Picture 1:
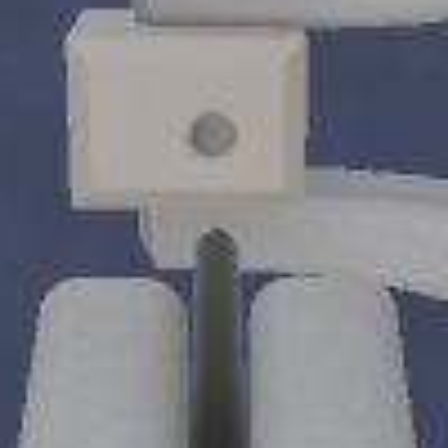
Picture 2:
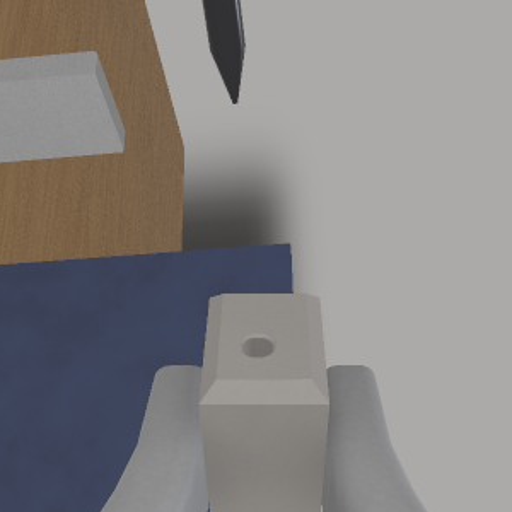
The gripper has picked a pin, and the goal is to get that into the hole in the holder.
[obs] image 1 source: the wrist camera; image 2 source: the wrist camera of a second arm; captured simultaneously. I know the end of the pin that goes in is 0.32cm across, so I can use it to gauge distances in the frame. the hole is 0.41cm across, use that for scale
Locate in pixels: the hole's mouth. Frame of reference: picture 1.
(213, 137)
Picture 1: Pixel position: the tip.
(216, 230)
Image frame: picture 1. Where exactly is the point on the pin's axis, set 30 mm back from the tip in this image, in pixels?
(217, 393)
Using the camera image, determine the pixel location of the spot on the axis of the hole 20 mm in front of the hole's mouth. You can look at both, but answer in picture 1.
(211, 182)
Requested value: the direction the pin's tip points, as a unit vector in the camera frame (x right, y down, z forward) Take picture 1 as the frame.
[0.00, -0.43, 0.90]
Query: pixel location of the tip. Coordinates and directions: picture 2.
(235, 103)
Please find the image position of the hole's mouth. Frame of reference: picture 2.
(257, 345)
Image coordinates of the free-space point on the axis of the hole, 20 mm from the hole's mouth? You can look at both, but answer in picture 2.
(254, 195)
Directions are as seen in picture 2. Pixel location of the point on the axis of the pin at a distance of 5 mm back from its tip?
(227, 45)
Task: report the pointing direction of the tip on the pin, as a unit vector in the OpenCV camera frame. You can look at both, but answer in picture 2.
[0.10, 0.70, 0.70]
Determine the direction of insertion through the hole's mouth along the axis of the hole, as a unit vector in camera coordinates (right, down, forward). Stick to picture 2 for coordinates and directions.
[0.00, 0.71, 0.70]
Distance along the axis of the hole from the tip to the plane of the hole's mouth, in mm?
29.6 mm
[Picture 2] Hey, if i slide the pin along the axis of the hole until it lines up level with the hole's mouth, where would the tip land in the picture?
(244, 347)
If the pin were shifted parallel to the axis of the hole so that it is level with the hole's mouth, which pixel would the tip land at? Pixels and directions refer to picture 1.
(217, 155)
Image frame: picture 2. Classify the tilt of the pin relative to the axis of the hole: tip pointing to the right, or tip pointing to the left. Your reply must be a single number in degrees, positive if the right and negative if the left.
5.9
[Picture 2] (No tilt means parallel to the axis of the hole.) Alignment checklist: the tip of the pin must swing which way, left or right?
left
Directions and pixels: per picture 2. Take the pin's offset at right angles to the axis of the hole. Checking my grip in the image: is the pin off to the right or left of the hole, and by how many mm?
Left, 1.7 mm
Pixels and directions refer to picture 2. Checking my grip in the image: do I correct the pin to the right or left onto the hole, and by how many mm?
Right, 1.7 mm
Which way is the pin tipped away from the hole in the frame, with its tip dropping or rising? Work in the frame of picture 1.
rising
